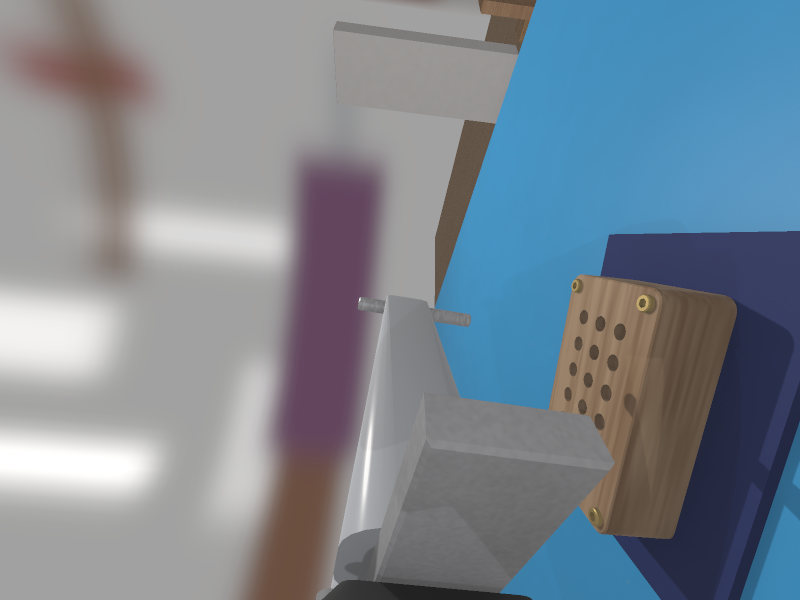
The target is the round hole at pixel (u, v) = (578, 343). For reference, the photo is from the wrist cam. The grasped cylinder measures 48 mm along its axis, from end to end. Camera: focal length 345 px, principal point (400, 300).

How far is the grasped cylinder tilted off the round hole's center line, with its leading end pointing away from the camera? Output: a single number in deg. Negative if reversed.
2

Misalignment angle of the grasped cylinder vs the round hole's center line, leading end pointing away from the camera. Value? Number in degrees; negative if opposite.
2

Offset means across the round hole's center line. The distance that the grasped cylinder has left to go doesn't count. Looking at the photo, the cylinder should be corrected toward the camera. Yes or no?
No

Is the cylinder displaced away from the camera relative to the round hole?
No

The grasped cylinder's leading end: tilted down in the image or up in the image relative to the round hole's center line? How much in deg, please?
3° down

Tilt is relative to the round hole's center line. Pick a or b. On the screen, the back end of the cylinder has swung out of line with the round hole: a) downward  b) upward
b

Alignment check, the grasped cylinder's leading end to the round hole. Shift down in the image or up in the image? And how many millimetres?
5.2 mm down

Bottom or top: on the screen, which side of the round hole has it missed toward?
top

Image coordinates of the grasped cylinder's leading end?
(469, 320)

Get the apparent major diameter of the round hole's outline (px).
14

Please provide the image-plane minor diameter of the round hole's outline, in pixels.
8

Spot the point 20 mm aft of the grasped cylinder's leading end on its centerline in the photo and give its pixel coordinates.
(424, 313)

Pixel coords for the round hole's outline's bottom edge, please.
(577, 350)

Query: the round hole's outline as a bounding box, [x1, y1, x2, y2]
[574, 336, 582, 350]

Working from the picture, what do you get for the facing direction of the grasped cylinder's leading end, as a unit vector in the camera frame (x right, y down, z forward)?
[0.98, 0.16, 0.08]

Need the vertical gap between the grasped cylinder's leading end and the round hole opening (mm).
50.3

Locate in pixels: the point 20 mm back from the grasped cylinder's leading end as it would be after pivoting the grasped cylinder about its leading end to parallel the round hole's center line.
(423, 316)

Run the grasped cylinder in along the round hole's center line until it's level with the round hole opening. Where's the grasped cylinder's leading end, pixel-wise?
(582, 332)
